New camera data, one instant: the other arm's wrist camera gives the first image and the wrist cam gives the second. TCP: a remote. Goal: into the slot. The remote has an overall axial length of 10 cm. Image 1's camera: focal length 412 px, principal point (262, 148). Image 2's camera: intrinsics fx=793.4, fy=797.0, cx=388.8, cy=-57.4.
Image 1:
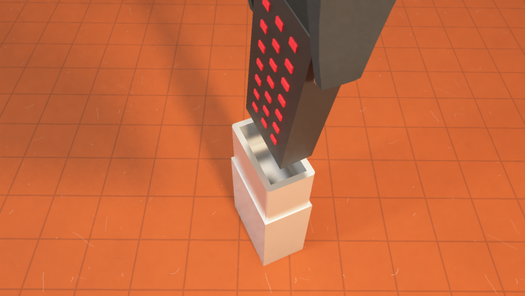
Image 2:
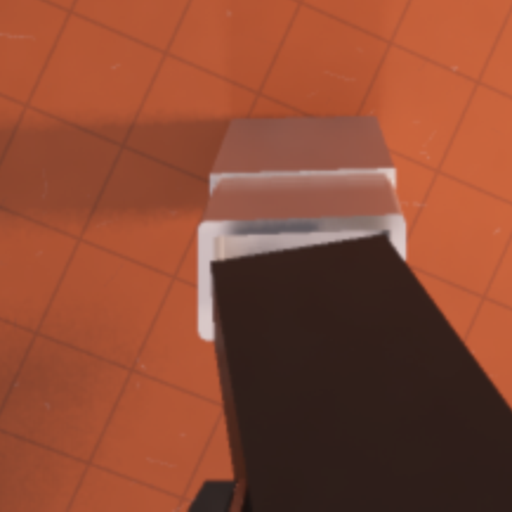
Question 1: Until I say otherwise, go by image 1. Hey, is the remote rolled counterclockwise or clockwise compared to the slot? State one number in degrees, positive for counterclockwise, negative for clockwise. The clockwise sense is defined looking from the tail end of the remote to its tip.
2
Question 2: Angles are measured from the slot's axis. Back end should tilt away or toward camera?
away
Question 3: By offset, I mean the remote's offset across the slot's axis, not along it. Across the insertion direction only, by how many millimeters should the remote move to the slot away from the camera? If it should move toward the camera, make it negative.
-2 mm
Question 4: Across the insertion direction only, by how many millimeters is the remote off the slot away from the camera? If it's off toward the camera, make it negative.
+2 mm
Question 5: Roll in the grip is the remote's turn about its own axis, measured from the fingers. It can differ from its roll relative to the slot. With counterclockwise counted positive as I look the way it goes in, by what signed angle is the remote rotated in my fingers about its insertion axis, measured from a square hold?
2°
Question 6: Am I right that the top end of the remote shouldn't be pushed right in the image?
Yes
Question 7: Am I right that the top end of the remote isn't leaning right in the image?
No
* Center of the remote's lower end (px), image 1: (277, 131)
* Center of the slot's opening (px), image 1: (271, 148)
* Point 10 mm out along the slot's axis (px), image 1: (272, 137)
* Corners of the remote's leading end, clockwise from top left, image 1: (245, 108), (276, 96), (311, 155), (279, 169)
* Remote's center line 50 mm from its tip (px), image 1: (289, 78)
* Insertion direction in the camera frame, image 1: [-0.01, 0.60, 0.80]
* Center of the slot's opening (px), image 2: (303, 276)
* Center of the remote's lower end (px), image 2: (301, 286)
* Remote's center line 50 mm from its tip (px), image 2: (352, 412)
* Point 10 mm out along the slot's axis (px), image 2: (303, 294)
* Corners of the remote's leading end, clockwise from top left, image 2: (209, 260), (384, 232), (387, 310), (213, 343)
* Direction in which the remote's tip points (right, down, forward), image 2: [-0.29, -0.04, 0.96]
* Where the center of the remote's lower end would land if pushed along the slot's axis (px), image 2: (302, 263)
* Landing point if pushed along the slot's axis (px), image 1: (276, 145)
